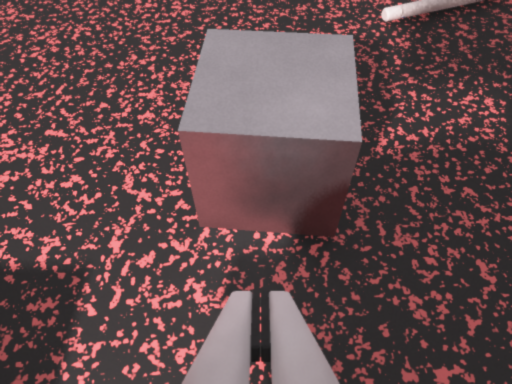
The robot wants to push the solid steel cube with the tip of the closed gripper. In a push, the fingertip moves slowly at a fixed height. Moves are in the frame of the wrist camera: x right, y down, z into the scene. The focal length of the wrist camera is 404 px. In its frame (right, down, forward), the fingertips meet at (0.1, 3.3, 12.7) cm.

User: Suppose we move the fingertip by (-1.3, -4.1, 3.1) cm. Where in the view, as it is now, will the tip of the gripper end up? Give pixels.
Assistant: (225, 169)

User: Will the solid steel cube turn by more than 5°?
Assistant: Yes.
